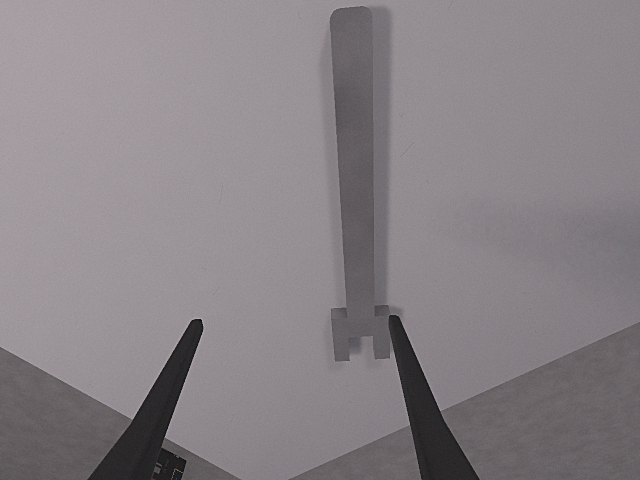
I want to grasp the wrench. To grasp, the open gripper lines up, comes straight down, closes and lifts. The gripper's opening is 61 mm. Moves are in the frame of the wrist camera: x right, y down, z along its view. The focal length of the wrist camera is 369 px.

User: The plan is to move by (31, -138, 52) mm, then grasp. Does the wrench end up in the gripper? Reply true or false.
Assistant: false

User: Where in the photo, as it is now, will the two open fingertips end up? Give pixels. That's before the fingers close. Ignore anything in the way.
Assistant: (303, 5) and (434, 1)
